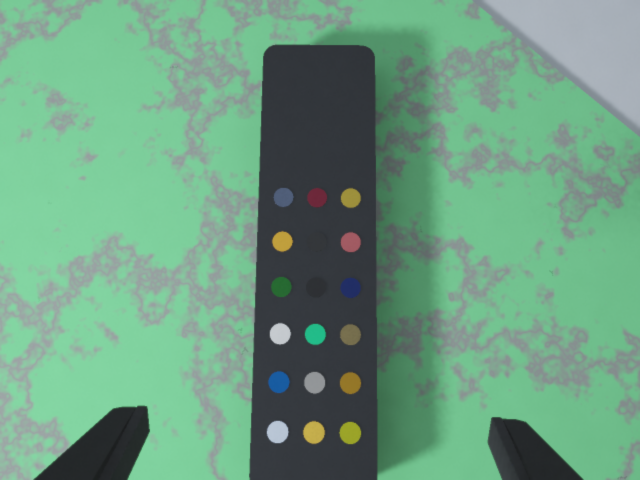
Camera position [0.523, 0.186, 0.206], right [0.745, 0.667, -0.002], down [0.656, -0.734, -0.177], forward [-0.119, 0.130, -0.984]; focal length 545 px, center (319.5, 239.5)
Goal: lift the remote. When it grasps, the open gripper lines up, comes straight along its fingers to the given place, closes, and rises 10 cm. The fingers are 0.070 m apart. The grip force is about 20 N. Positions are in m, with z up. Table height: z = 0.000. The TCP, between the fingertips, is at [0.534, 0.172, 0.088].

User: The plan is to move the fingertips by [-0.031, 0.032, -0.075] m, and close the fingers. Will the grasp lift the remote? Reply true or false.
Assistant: true

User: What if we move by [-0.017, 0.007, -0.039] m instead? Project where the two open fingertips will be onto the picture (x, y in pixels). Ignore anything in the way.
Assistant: [167, 338] and [415, 345]

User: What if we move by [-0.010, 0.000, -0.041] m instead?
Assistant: [170, 373] and [418, 381]

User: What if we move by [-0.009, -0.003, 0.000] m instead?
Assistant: [108, 395] and [445, 406]

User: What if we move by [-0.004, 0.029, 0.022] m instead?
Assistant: [215, 291] and [617, 303]
